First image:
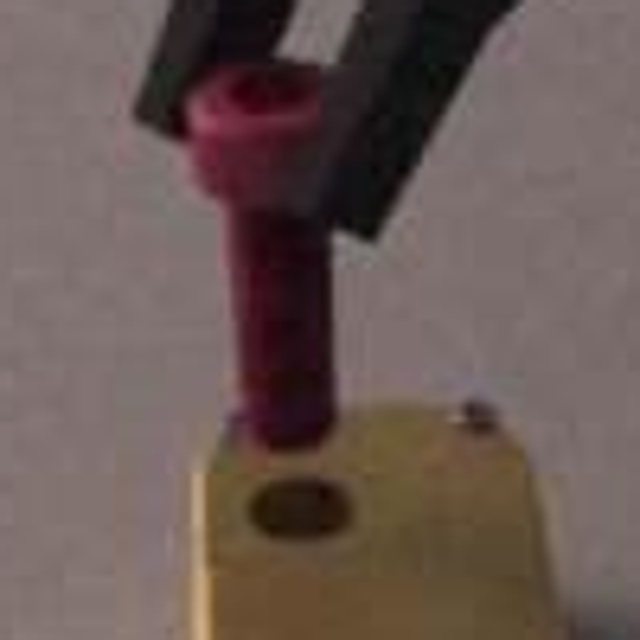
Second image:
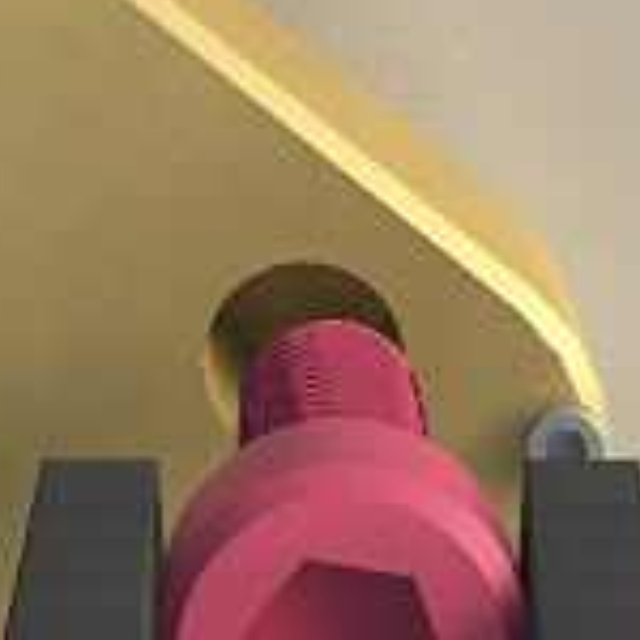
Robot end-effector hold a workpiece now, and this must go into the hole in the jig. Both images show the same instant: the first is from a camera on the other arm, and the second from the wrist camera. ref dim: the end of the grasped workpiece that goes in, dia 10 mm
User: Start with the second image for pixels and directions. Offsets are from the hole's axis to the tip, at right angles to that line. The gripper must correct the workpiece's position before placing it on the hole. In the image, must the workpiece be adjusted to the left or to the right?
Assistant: To the left
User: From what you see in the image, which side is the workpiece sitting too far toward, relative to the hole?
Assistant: The right
